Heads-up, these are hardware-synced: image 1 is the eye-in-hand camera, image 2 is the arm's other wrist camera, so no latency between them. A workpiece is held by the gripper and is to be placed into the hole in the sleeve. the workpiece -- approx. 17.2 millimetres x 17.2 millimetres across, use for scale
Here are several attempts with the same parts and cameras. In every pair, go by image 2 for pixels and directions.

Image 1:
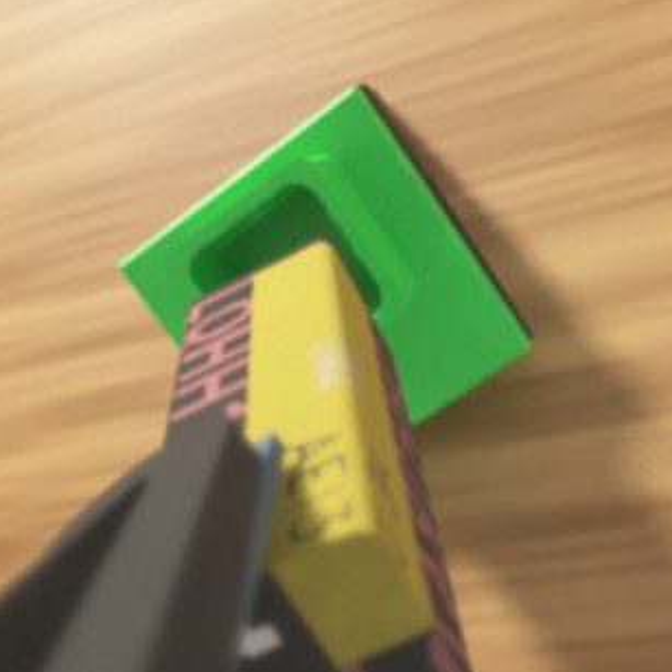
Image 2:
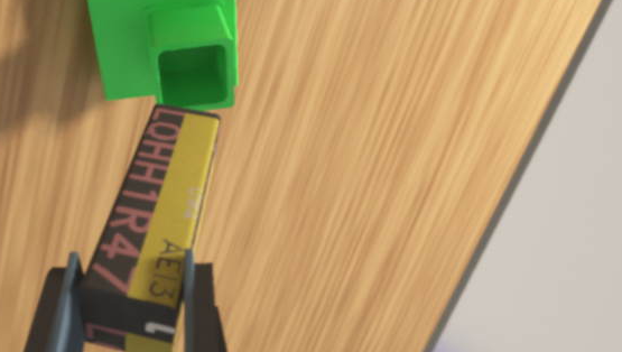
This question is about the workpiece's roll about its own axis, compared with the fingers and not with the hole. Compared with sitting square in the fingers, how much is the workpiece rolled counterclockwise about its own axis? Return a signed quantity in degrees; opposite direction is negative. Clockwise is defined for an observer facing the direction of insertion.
-9
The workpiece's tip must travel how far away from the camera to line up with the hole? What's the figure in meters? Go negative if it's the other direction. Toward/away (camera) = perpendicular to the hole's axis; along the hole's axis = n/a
-0.002
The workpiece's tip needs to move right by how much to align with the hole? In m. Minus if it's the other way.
0.005
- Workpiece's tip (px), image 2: (184, 135)
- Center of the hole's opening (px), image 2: (193, 78)

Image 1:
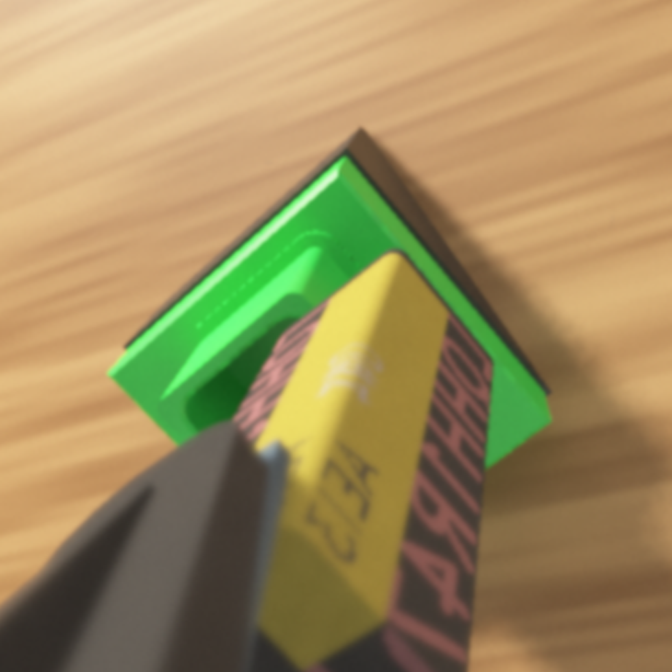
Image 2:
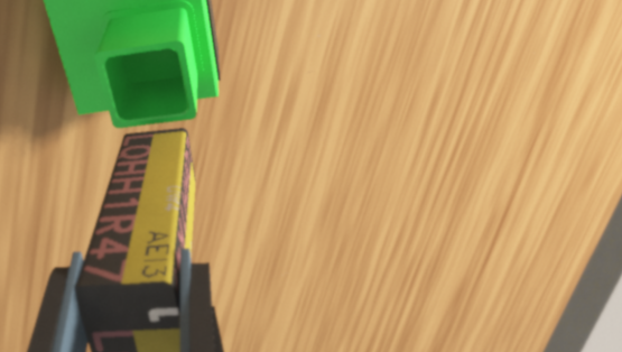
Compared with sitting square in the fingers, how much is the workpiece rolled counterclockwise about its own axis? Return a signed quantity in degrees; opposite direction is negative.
4
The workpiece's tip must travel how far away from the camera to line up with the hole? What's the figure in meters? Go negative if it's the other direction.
-0.016
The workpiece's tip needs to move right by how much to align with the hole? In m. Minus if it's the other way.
-0.006
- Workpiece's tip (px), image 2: (159, 159)
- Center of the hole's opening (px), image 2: (146, 86)

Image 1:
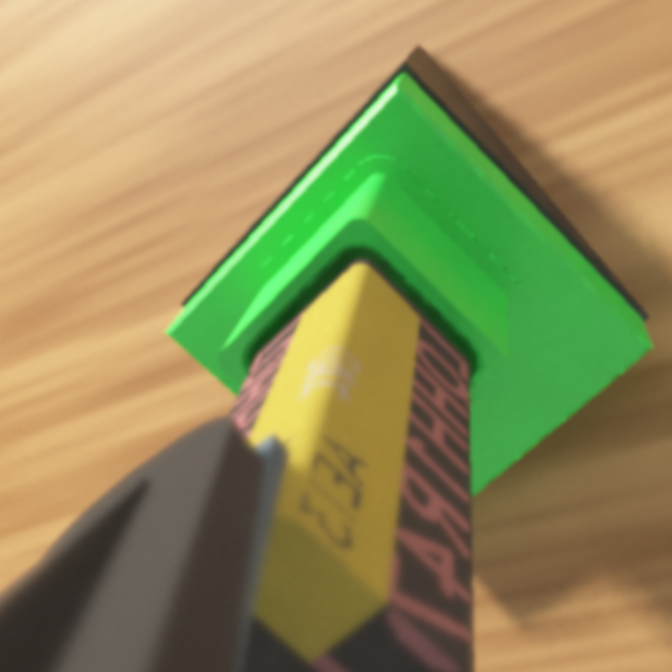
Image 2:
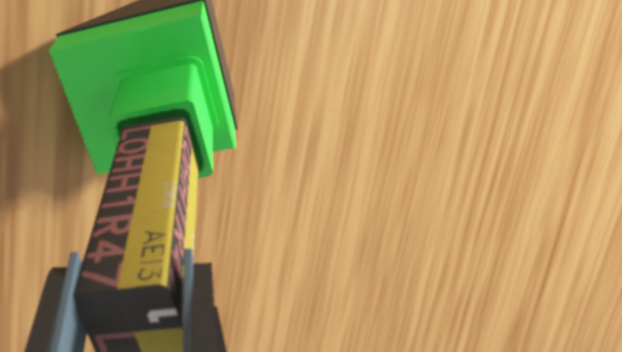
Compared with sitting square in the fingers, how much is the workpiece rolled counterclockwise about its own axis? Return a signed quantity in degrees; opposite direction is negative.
9
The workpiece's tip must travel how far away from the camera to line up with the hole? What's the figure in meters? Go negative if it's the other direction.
0.000
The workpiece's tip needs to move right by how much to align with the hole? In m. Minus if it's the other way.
0.000
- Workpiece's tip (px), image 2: (160, 149)
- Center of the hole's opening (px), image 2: (160, 147)

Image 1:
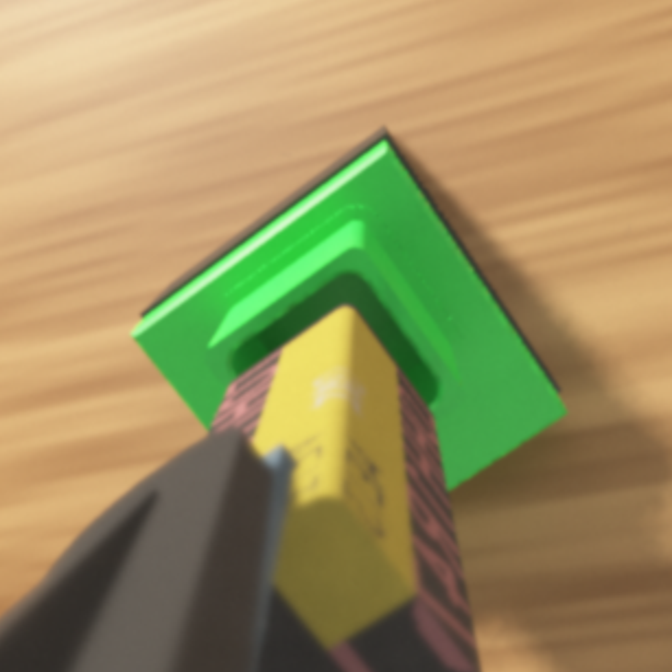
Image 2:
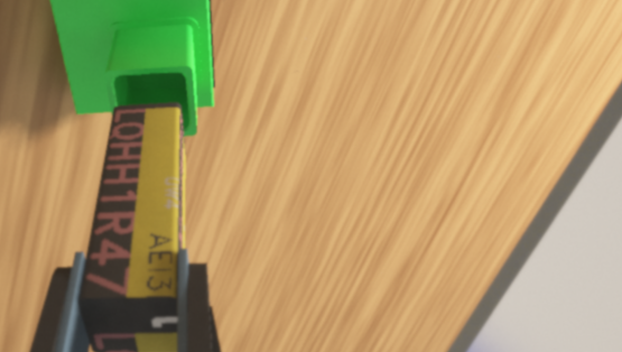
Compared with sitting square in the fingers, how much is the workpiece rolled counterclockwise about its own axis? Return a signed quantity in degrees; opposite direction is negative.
0
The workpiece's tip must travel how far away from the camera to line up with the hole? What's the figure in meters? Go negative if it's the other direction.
0.000
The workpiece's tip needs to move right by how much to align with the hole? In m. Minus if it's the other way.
0.000
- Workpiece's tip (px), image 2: (150, 131)
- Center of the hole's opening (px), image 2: (152, 104)
